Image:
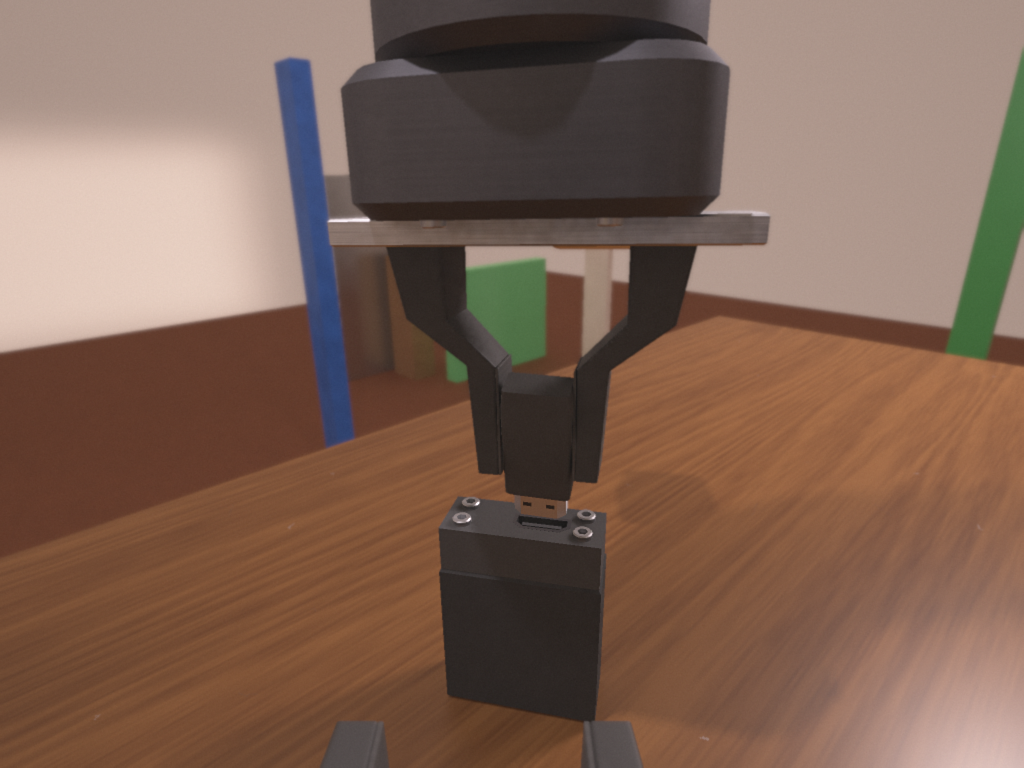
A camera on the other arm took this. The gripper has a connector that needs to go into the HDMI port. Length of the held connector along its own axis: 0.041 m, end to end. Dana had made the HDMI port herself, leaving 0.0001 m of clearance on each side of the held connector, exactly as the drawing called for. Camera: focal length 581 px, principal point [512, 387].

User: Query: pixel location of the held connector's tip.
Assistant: [540, 510]
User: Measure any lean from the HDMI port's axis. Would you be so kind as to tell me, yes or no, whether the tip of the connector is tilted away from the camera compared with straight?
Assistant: Yes
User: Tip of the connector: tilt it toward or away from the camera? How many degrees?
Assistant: Toward, 14°
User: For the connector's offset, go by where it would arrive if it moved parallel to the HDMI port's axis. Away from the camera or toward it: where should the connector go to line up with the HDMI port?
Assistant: Away from it
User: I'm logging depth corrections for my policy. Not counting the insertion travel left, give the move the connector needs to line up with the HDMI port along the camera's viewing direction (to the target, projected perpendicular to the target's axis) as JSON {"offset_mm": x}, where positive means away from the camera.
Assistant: {"offset_mm": 4.6}
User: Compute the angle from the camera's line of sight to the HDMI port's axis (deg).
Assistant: 57
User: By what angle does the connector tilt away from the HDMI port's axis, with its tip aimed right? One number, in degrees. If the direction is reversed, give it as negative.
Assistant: 1
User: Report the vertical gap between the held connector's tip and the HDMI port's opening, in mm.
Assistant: 6.9
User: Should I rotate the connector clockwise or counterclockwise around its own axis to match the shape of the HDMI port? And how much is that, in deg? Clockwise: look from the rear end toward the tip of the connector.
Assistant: 0°
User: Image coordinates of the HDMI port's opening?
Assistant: [541, 523]
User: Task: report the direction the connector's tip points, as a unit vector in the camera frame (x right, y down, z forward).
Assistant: [0.04, 0.83, 0.56]
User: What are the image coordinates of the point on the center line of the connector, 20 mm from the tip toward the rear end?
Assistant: [539, 454]
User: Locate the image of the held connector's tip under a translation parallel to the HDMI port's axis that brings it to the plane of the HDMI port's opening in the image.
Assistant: [540, 532]
